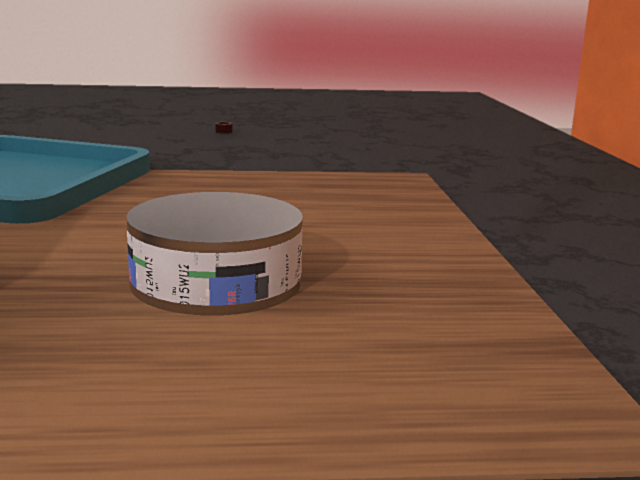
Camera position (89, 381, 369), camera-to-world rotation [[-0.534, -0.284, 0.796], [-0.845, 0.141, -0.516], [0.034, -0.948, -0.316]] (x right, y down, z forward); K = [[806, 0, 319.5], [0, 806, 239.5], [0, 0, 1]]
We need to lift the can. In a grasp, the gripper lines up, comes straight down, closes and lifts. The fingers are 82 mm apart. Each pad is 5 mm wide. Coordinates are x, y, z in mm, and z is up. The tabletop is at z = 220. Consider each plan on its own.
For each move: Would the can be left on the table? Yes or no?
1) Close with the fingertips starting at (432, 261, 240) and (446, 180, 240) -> Yes
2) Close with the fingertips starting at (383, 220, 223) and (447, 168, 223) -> Yes
